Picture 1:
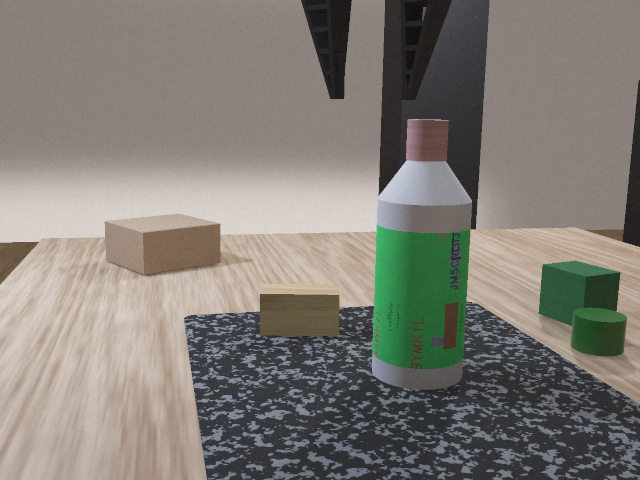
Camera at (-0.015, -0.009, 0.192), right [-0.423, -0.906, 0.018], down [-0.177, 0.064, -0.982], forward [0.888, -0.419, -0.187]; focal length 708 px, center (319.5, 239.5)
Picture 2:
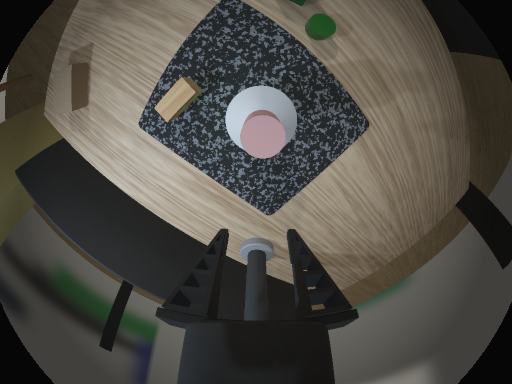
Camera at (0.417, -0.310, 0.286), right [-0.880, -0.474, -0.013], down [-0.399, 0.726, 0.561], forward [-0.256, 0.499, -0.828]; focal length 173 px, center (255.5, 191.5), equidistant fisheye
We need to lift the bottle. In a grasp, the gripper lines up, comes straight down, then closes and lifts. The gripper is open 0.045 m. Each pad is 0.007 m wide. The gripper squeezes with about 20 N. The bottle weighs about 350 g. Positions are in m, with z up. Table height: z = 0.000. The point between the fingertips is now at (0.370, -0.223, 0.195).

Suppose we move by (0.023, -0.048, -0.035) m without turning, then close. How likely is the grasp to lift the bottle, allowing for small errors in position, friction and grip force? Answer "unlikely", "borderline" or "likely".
borderline

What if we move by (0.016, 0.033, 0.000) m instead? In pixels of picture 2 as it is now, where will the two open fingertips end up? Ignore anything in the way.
(198, 246) and (249, 249)

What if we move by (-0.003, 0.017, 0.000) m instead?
(224, 244) and (278, 245)

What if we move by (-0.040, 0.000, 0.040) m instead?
(275, 291) and (334, 285)

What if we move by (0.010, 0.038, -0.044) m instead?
(212, 218) and (254, 219)

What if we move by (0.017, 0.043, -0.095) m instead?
(214, 193) and (248, 193)

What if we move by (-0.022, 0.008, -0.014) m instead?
(249, 234) and (299, 233)

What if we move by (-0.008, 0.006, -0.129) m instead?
(244, 167) and (276, 167)

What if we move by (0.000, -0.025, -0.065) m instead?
(247, 167) and (292, 168)
